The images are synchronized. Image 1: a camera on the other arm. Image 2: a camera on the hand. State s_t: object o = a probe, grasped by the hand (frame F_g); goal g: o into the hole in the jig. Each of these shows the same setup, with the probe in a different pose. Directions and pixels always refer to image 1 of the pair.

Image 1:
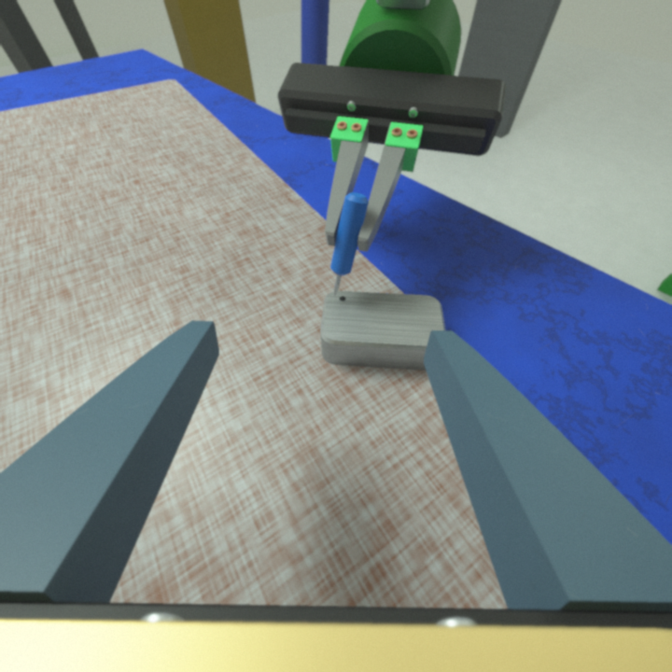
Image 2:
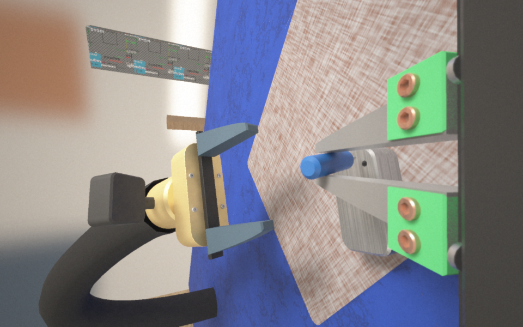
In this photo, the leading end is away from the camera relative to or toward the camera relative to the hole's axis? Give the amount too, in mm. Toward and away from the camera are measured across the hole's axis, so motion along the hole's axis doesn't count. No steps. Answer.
Toward, 2.0 mm
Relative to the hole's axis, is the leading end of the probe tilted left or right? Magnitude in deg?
Left, 11°

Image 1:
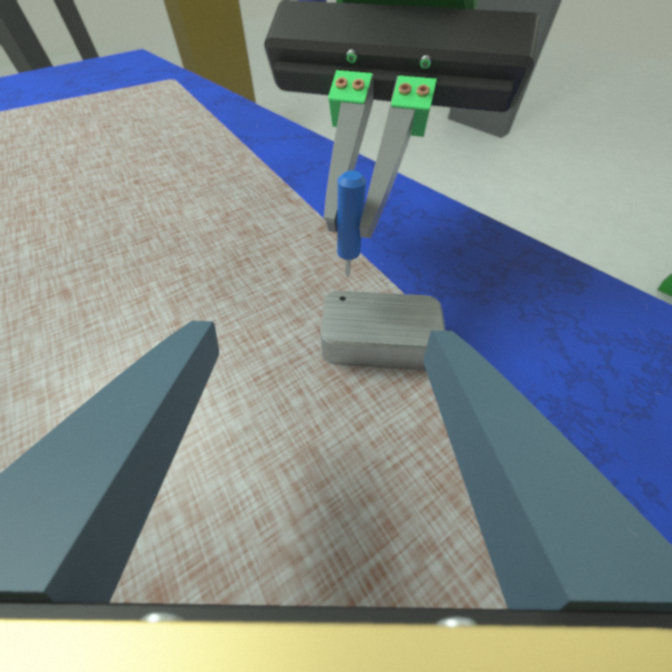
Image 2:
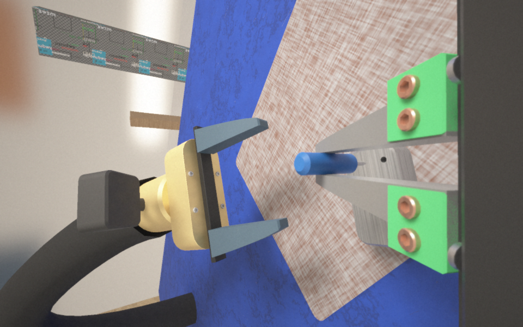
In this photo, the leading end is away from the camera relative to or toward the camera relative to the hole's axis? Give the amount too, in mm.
Toward, 1.6 mm
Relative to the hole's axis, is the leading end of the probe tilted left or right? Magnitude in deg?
0°

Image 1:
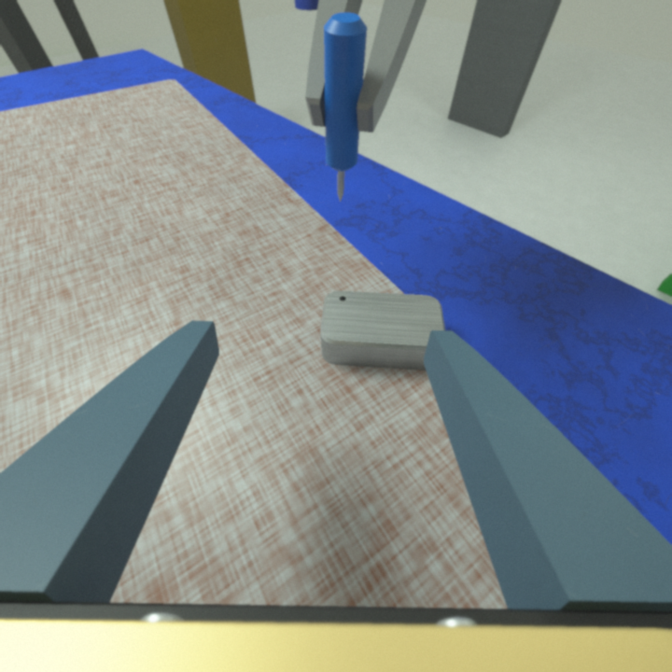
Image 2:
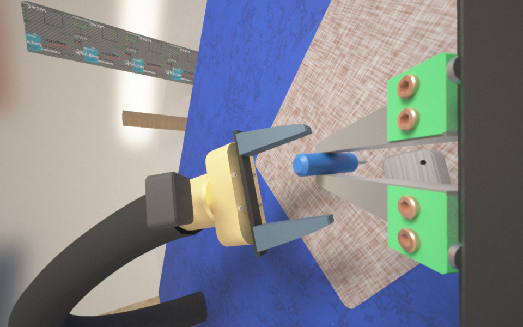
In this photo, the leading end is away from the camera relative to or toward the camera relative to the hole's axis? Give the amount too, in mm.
Toward, 6.4 mm
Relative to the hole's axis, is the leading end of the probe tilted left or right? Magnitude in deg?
Left, 1°

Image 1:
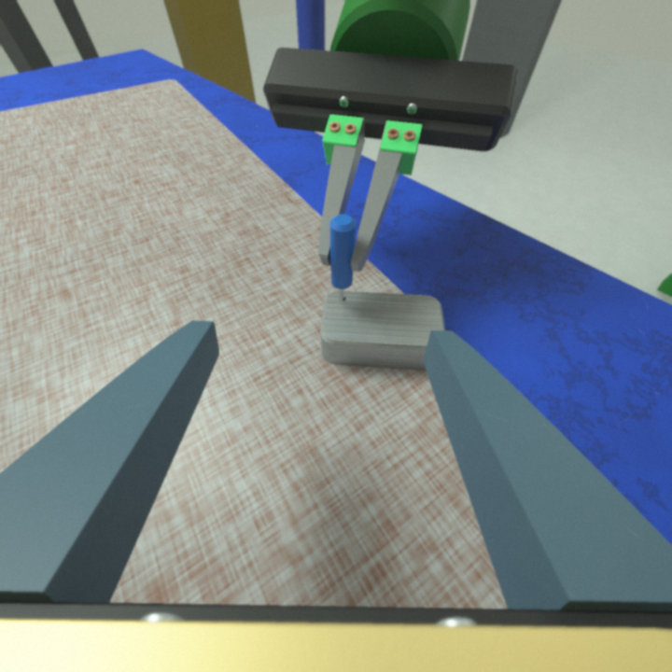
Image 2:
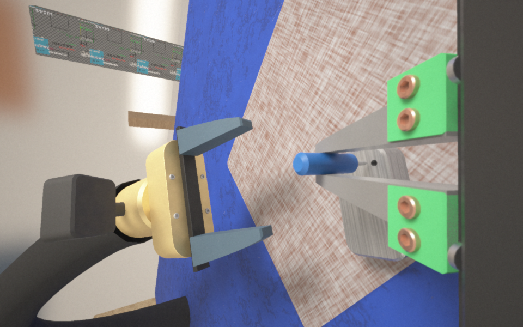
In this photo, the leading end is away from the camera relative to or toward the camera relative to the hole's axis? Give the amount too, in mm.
Toward, 3.4 mm
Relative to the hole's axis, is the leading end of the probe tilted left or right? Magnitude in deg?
0°

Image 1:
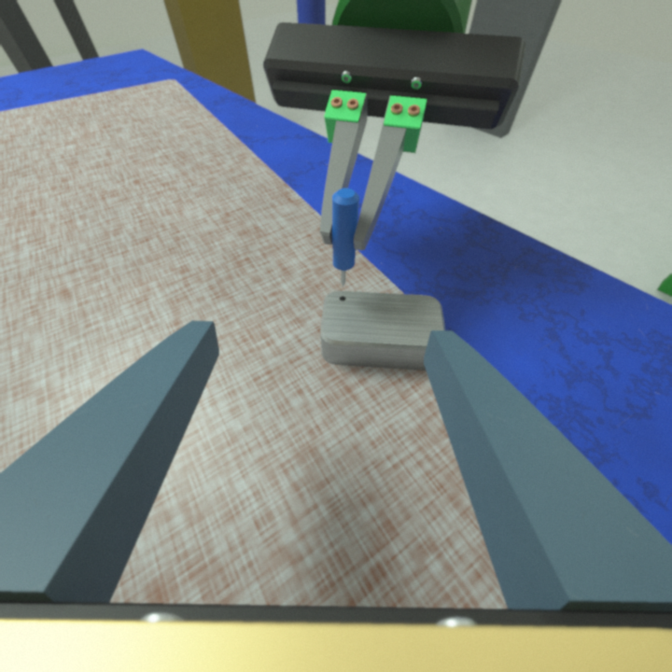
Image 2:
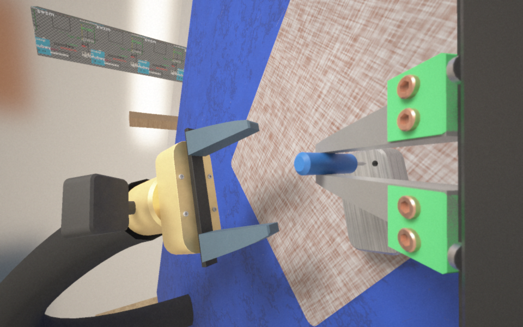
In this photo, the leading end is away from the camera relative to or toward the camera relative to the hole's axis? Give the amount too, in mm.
0.0 mm
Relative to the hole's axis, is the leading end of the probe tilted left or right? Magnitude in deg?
0°
